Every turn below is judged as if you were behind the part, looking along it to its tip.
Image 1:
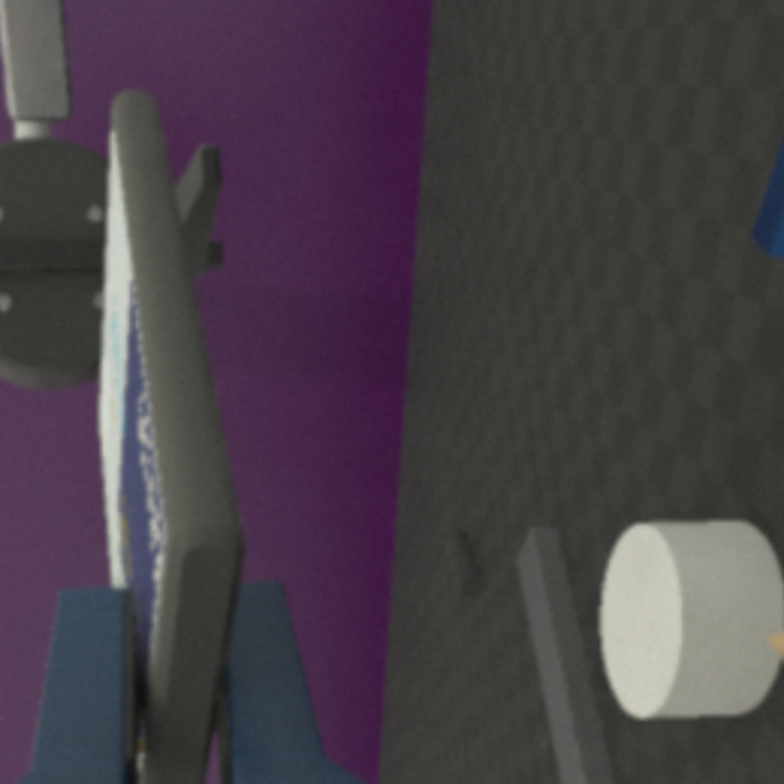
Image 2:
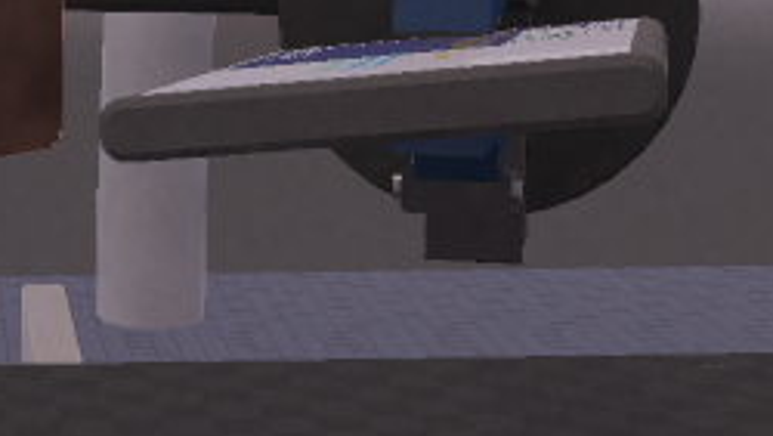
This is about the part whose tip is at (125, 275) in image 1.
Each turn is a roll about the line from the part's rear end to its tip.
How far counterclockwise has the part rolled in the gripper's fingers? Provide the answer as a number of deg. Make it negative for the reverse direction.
-7

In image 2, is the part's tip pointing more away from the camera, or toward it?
toward

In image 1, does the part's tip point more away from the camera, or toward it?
away

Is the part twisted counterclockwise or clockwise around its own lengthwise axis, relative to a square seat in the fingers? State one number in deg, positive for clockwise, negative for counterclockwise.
7
